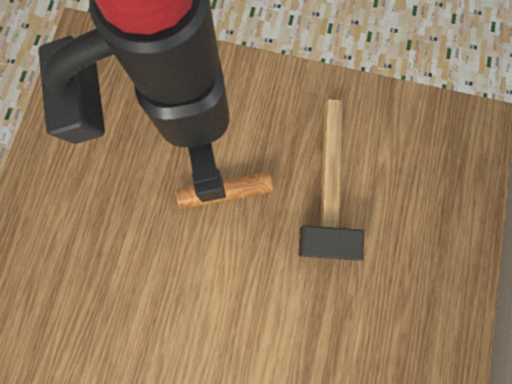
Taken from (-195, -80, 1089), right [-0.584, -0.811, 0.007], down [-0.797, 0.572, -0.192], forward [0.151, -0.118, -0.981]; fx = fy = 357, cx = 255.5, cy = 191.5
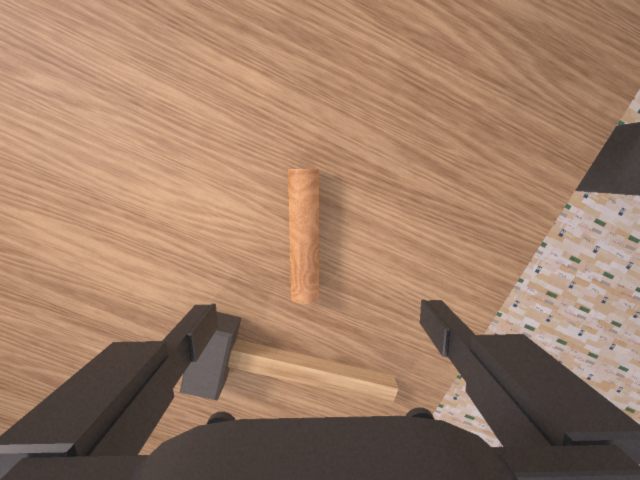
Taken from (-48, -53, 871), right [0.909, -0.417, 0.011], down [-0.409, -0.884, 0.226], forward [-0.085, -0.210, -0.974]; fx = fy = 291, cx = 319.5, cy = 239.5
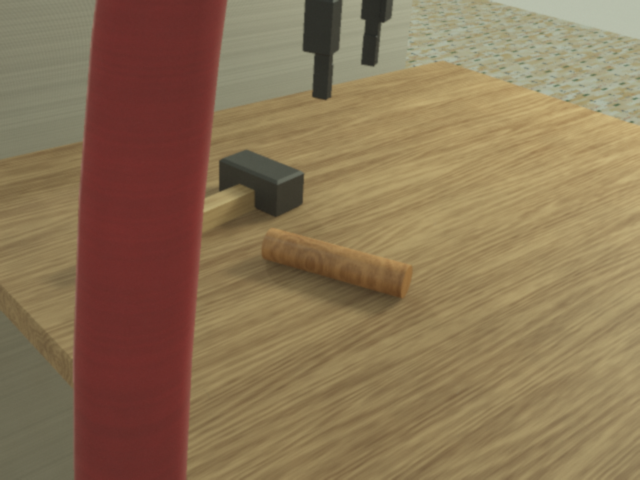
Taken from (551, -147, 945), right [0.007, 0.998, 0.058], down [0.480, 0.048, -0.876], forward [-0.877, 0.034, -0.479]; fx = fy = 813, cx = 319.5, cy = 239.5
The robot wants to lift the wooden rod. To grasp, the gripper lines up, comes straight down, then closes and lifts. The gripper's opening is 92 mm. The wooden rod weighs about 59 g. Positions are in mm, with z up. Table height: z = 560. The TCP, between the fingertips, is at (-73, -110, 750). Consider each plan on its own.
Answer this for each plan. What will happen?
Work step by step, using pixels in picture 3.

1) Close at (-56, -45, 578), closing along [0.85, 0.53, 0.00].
Open fingertips: (376, 256) and (440, 305)
Their height above the table: 18 mm
Way in: clear.
The fingers overlap it by 12 mm from their tips.
They only catch its edge, so the first finger pushes it aside.
Answer: A finger catches its edge, and pushes it aside.

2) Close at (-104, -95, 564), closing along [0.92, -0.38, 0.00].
Open fingertips: (328, 287) and (362, 242)
Their height above the table: 4 mm
Way in: clear.
The fingers overlap it by 27 mm from their tips.
Width at the pads: 29 mm
Once gripped, the pads press on it head-on.
Weight: about 59 g
Center of mass: (335, 262), 4 mm horizontally from the middle of where it's gripped
The pads can hold that.
Answer: It's held firmly, and lifts cleanly.

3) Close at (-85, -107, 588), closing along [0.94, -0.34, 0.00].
Open fingertips: (319, 274) and (351, 229)
Their height above the table: 28 mm
Way in: clear.
The fingers overlap it by 3 mm from their tips.
They meet a corner or a slope.
That's too steep for friction to hold.
Answer: It slips out of the fingers as they lift.

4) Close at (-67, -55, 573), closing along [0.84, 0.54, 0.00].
Open fingertips: (363, 255) and (426, 303)
Their height above the table: 13 mm
Way in: clear.
The fingers overlap it by 17 mm from their tips.
They meet a corner or a slope.
That's too steep for friction to hold.
Answer: It slips out as the fingers close.

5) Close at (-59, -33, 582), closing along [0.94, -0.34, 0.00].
Open fingertips: (408, 301) and (432, 251)
Their height above the table: 22 mm
Way in: clear.
Between the pads: nothing. They close 4 mm to the side of it.
Answer: The fingers miss it, and close on air.

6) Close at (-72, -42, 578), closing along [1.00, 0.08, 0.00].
Open fingertips: (399, 245) and (418, 298)
Their height above the table: 18 mm
Way in: clear.
The fingers overlap it by 12 mm from their tips.
They meet a corner or a slope.
That's too steep for friction to hold.
Answer: It slips out as the fingers close.

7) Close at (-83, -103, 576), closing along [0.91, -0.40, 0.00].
Open fingertips: (319, 287) and (358, 242)
Their height above the table: 16 mm
Way in: clear.
The fingers overlap it by 14 mm from their tips.
Width at the pads: 29 mm
Once gripped, the pads press on it about 5° from head-on.
Weight: about 59 g
Center of mass: (335, 262), 5 mm horizontally from the middle of where it's gripped
The pads can hold that.
Answer: It's held firmly, and lifts cleanly.

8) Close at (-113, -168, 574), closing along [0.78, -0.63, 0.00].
Open fingertips: (235, 263) and (300, 229)
Their height above the table: 14 mm
Way in: clear.
The fingers overlap it by 16 mm from their tips.
Width at the pads: 31 mm
Once gripped, the pads press on it about 5° from head-on.
Weight: about 59 g
Center of mass: (335, 262), 66 mm horizontally from the middle of where it's gripped
The pads can hold that.
Answer: It's held firmly, and lifts cleanly.
